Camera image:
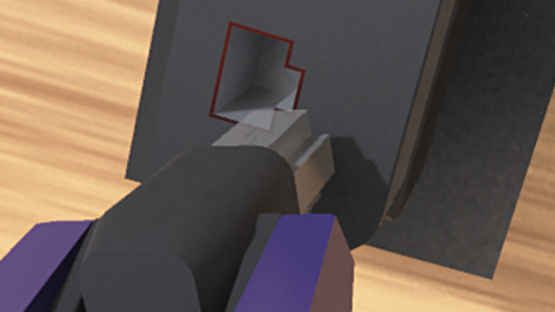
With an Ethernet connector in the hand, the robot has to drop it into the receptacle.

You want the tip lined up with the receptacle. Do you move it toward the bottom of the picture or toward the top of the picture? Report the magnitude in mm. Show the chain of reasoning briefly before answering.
Tip at (288, 153), receptacle at (251, 78)
Gap along the axis ≈ 7.1 mm
Pushed straight in, it lands at (305, 136)
Its miss has a component of 58.5 px toward the bottom of the picture
Scale that way ≈ 7.42 px/mm
Offset = 58.5 / 7.42 = 7.9 mm
So: Up, 7.9 mm
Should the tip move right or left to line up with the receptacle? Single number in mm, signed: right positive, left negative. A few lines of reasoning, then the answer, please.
Tip at (288, 153), receptacle at (251, 78)
Gap along the axis ≈ 7.1 mm
Pushed straight in, it lands at (305, 136)
Its miss has a component of 46.7 px right
Scale that way ≈ 7.83 px/mm
Offset = 46.7 / 7.83 = 6.0 mm
So: -6.0
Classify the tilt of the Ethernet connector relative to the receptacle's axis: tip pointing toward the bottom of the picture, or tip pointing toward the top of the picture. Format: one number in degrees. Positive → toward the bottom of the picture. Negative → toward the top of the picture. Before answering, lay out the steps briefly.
Tip at (288, 153)
30 mm back along its center line: (175, 269)
If it were straight, that would be at (186, 259)
The difference has a component of 10.8 px toward the bottom of the picture
At about 9.89 px/mm, that's 10.8 / 9.89 = 1.1 mm
Its tail end leans asin(1.1 / 30) = 2° that way, so its tip points toward the top of the picture
So: -2
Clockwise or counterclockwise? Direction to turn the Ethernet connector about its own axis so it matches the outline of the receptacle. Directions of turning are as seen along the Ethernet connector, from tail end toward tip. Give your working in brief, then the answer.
Across its tip, its midline runs from (281, 109) to (295, 196)
Matched to the receptacle, that would run from (297, 111) to (278, 194)
So it's rolled about 20° counterclockwise
So: Clockwise
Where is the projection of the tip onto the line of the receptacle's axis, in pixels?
(230, 93)
